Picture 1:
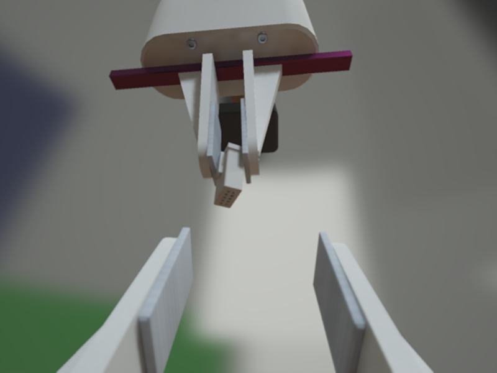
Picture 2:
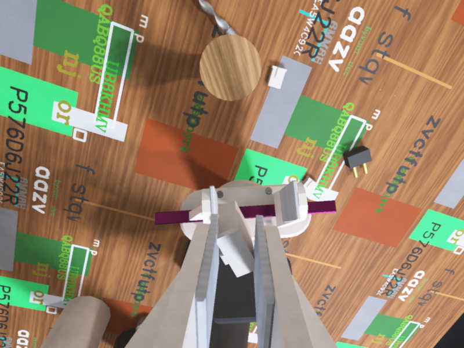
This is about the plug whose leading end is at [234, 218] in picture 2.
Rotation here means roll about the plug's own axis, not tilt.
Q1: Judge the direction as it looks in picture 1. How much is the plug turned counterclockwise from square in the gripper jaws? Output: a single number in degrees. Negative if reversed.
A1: -25.8

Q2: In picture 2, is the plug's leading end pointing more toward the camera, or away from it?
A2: Away

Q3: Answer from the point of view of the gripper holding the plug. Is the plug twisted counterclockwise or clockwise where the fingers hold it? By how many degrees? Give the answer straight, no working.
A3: 25.8° counterclockwise

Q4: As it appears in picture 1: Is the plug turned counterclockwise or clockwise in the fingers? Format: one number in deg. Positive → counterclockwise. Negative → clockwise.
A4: -25.8
